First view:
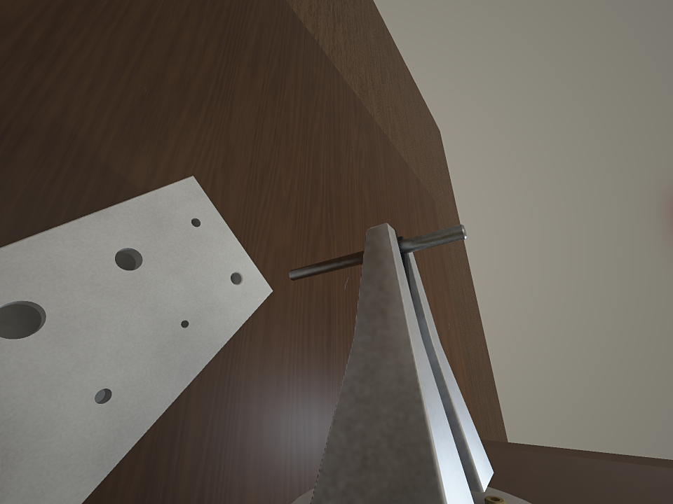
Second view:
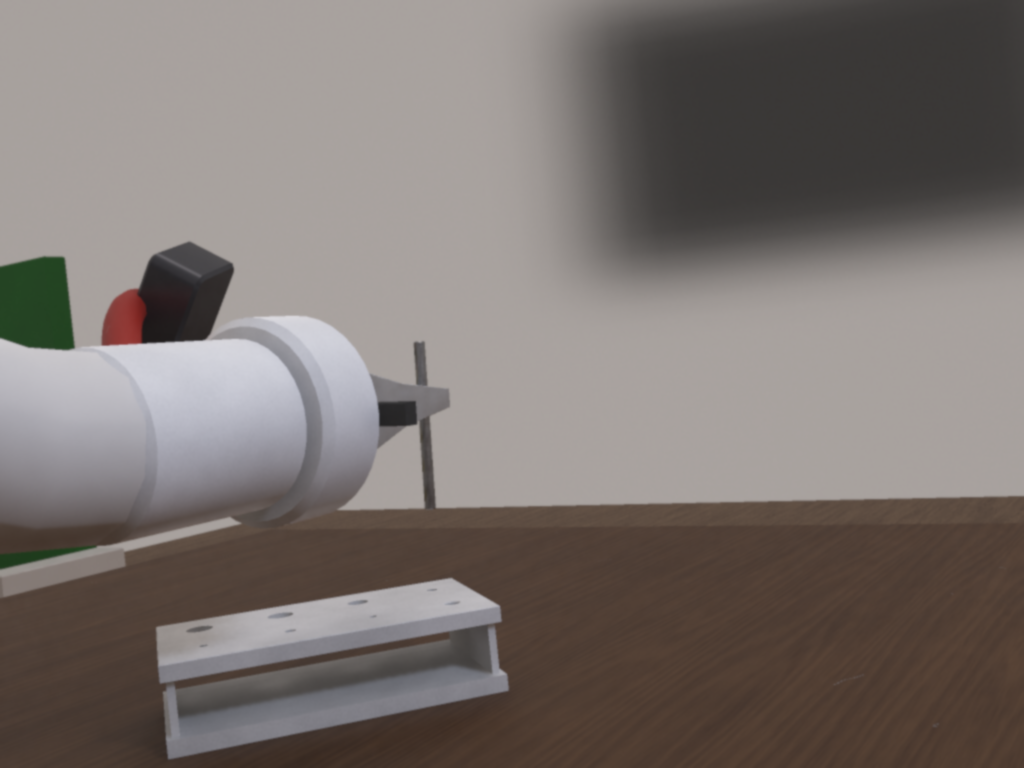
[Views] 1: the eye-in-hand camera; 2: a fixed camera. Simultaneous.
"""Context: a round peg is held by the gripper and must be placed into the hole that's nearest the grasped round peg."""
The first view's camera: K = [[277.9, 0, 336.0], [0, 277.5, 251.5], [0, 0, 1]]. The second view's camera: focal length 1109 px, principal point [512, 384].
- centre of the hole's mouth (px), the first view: [236, 278]
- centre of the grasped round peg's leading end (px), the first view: [292, 275]
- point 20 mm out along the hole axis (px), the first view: [262, 269]
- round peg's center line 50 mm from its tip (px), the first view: [404, 246]
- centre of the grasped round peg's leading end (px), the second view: [430, 508]
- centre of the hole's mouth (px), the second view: [451, 602]
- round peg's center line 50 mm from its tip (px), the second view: [422, 387]
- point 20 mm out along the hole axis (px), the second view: [446, 555]
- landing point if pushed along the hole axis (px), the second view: [440, 607]
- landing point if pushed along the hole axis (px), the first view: [234, 292]
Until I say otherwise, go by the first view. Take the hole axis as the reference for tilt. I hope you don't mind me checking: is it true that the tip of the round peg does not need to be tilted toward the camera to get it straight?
Yes
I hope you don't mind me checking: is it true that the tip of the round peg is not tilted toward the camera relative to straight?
No
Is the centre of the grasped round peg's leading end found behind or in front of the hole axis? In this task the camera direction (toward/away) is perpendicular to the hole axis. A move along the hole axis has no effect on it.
in front
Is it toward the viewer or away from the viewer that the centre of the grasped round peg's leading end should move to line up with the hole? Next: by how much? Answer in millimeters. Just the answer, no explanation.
away, 4 mm
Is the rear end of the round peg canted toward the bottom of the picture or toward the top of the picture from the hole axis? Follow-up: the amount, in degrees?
down, 1 degree
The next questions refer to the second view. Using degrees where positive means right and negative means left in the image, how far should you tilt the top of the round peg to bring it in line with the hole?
-2°
